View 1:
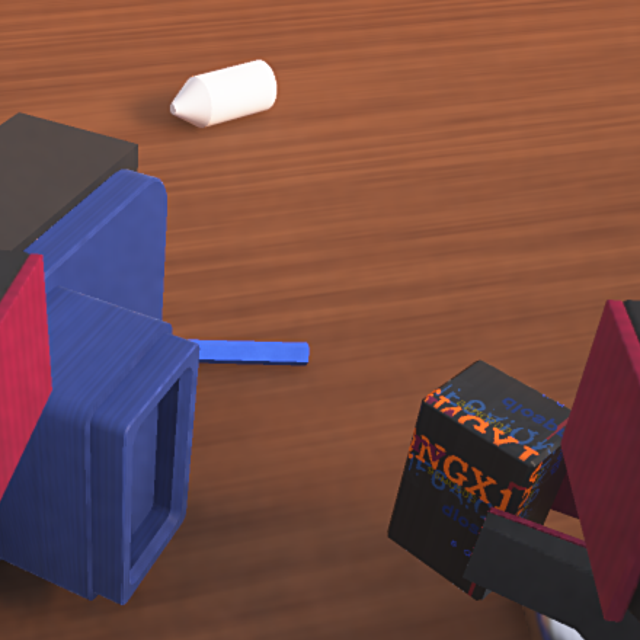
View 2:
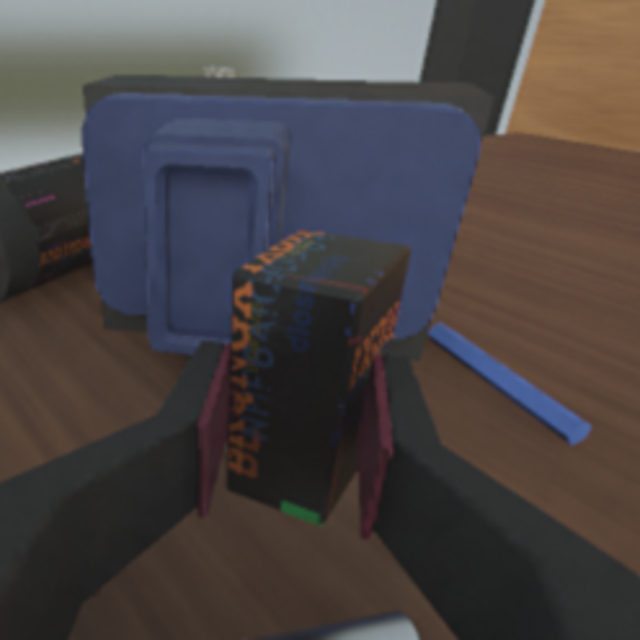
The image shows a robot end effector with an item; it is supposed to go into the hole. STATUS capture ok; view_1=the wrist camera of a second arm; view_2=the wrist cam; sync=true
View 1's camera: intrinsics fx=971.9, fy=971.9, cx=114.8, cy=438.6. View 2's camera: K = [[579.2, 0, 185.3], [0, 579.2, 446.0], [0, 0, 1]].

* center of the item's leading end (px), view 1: [429, 450]
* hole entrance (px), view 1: [160, 480]
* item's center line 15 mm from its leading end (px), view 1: [489, 488]
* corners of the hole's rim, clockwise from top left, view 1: [188, 372], [177, 517], [133, 579], [138, 434]
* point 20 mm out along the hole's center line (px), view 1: [245, 515]
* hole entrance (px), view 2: [203, 264]
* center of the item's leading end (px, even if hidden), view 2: [336, 350]
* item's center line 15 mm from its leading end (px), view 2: [305, 384]
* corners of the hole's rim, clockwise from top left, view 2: [162, 172], [250, 177], [239, 344], [165, 336]
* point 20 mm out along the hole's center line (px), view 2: [188, 293]
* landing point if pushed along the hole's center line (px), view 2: [337, 263]
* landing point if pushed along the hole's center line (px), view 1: [228, 379]

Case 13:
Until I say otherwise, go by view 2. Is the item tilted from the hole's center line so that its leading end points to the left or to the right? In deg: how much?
20 degrees right

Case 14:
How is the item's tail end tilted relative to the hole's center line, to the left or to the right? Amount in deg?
20 degrees left

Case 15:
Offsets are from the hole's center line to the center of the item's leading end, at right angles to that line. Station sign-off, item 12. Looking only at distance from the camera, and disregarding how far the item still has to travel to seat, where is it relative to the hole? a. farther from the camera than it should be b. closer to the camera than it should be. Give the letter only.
b

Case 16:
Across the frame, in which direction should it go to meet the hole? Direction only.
left

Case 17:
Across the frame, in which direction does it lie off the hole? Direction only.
right

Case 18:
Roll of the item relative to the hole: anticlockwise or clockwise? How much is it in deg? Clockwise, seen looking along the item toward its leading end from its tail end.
1 degree anticlockwise

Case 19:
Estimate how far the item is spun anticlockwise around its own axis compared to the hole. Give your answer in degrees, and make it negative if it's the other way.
1

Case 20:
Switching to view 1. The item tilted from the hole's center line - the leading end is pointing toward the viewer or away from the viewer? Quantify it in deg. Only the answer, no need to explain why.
15 degrees away

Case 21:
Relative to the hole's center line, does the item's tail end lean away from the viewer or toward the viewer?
toward
